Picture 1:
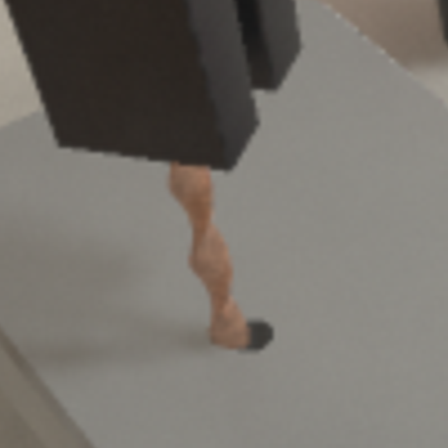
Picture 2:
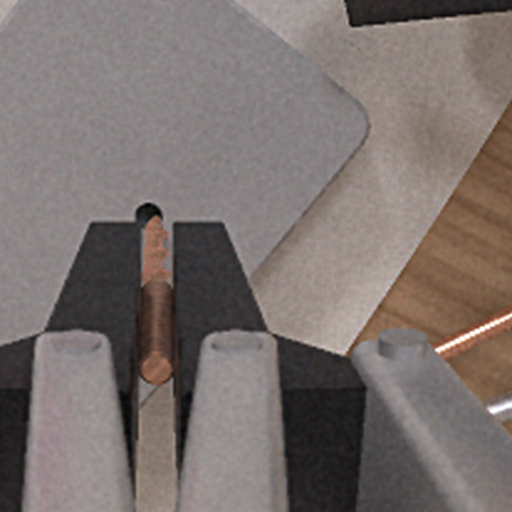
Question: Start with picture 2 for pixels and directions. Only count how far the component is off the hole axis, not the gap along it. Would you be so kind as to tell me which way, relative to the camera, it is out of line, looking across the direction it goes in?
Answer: Away from the camera
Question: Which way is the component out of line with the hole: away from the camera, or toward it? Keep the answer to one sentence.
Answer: It is out of line away from the camera.
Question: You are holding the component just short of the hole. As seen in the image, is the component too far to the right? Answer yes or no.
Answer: Yes
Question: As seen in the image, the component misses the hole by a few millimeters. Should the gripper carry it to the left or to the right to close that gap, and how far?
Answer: To the left, 1.5 mm
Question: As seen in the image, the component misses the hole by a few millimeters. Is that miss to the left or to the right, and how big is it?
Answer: To the right, 1.5 mm
